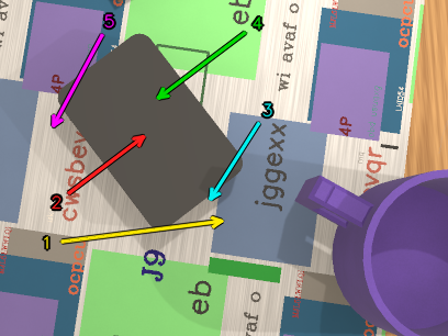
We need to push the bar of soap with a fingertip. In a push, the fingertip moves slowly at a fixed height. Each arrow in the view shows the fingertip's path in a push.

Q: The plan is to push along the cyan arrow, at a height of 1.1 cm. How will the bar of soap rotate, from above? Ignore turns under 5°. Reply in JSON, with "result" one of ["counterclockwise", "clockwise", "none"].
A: {"result": "clockwise"}

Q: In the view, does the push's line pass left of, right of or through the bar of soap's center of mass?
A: Right of it

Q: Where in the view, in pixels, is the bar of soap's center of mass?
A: [149, 132]

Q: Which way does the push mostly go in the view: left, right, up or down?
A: down
